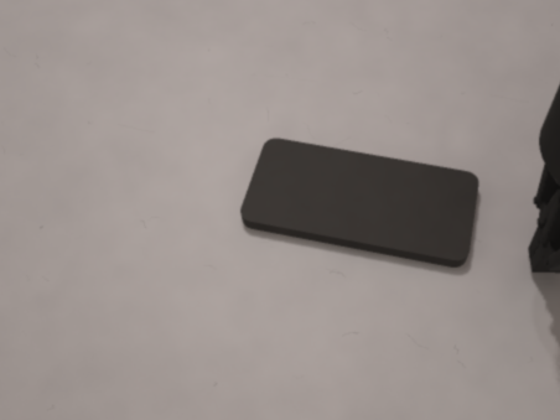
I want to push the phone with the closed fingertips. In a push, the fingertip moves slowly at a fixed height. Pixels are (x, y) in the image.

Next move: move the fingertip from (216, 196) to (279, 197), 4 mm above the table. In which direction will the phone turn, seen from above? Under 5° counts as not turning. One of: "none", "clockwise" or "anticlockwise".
none
